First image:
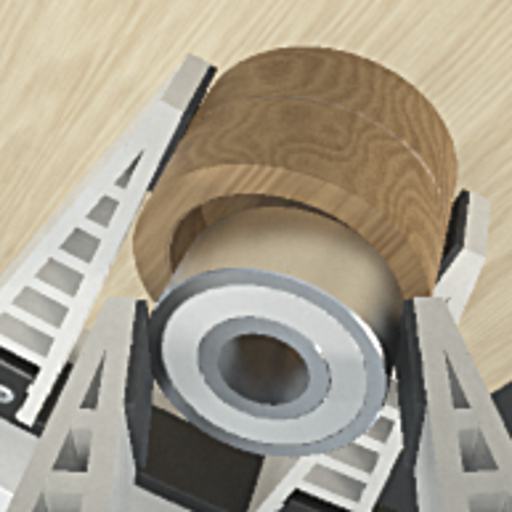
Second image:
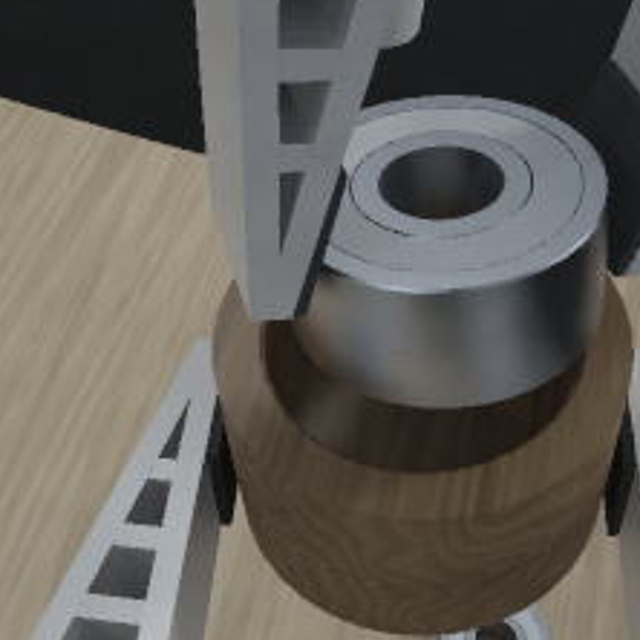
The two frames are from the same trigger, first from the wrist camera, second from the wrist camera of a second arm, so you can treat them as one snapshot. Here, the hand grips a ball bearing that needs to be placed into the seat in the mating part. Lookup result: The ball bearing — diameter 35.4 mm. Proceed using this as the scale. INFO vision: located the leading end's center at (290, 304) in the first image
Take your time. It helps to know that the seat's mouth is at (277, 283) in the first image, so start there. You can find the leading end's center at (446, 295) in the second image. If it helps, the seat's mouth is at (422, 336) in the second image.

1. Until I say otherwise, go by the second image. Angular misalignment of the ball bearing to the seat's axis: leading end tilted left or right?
Right
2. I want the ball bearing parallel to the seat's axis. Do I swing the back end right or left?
Right
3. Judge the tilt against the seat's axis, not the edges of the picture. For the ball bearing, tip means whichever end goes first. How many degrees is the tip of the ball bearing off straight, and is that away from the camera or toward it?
9°, toward the camera
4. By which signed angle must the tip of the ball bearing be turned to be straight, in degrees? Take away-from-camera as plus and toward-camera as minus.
+9°
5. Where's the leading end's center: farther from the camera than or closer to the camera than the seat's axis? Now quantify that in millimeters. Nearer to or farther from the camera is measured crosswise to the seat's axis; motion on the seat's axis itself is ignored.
Farther, 2 mm
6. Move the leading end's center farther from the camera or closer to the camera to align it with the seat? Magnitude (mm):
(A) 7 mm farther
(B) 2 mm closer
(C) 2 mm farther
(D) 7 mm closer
B
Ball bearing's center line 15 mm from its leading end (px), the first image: (264, 365)
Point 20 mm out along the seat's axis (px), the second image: (423, 218)
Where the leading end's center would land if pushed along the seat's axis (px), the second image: (445, 321)
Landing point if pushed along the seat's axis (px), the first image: (297, 282)
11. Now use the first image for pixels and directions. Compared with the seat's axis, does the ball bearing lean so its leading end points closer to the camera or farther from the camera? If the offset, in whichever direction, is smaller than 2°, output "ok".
Farther
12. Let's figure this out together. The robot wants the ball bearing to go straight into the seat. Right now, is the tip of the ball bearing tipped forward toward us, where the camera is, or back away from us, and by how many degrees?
Back away from us, 10 degrees.
